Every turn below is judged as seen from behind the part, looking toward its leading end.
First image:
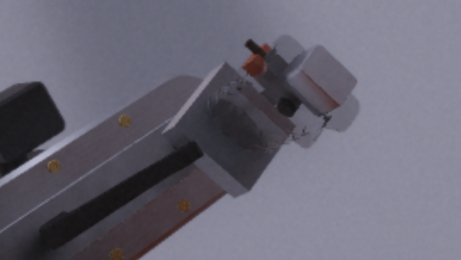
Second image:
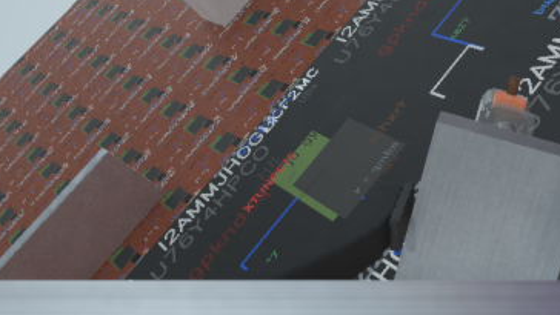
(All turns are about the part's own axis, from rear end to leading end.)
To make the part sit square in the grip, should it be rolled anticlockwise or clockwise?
Anticlockwise
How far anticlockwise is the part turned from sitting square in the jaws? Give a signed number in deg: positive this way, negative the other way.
-15.9
